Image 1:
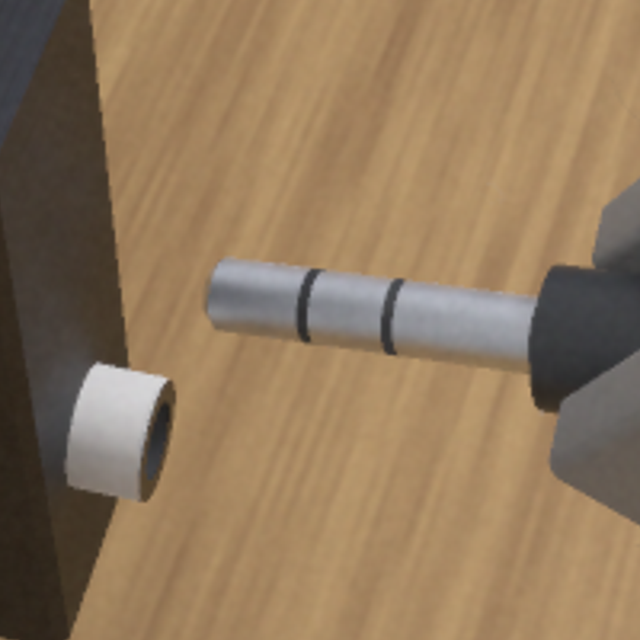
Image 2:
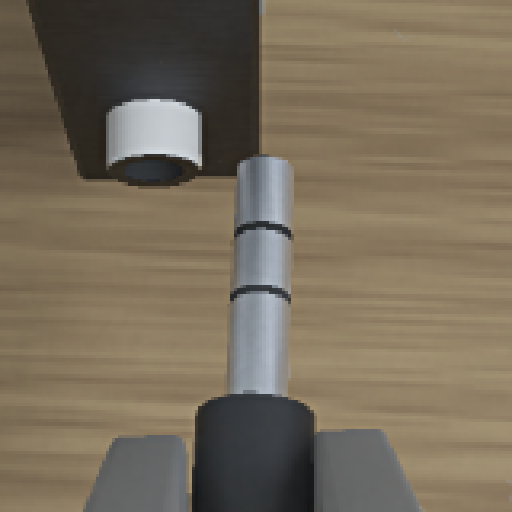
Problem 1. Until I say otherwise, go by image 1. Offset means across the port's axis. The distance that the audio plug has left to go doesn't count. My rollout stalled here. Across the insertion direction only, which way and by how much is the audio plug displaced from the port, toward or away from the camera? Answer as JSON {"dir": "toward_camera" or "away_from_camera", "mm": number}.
{"dir": "away_from_camera", "mm": 2.7}
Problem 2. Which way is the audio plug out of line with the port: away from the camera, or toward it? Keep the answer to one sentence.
It is out of line away from the camera.
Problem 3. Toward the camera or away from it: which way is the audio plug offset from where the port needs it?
Away
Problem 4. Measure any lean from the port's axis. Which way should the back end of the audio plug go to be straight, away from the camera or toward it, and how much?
Away from the camera, 12 degrees.
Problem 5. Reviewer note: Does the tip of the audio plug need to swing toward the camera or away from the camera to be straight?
The tip needs to swing 12° toward the camera.
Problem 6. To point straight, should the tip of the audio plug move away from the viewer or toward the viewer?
toward
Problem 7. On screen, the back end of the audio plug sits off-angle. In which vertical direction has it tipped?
Up
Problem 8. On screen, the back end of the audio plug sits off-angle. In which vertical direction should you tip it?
Down
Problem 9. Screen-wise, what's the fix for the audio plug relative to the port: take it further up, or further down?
Take it further down on the screen.
